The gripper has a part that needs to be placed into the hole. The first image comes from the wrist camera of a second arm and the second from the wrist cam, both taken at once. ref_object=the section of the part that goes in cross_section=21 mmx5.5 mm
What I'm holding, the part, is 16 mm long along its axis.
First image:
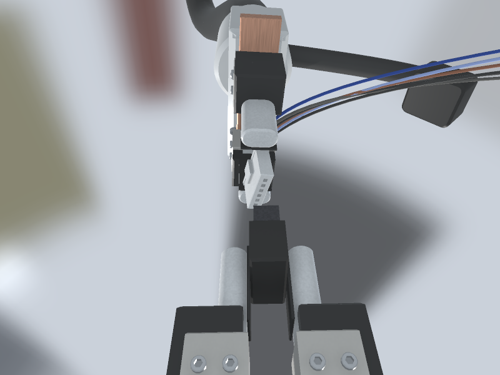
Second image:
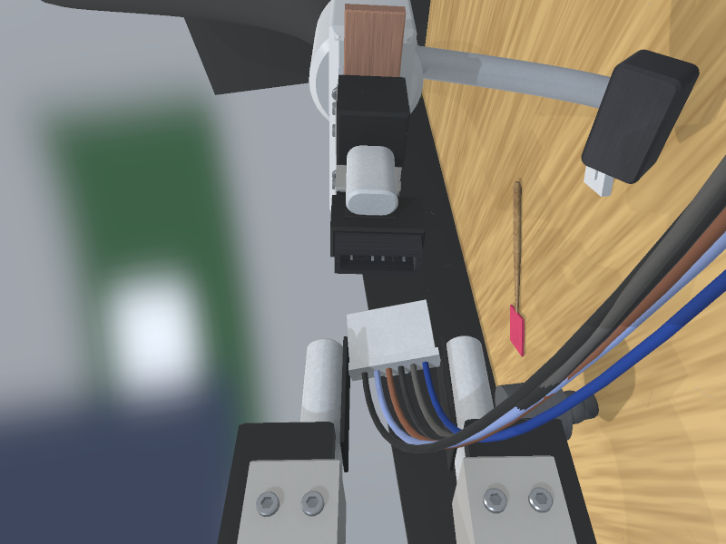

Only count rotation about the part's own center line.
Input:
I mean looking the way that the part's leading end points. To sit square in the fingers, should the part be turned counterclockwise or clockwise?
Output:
clockwise
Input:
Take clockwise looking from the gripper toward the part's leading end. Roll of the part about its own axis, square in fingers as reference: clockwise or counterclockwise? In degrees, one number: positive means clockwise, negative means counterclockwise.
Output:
-11
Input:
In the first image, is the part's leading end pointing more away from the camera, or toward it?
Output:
toward
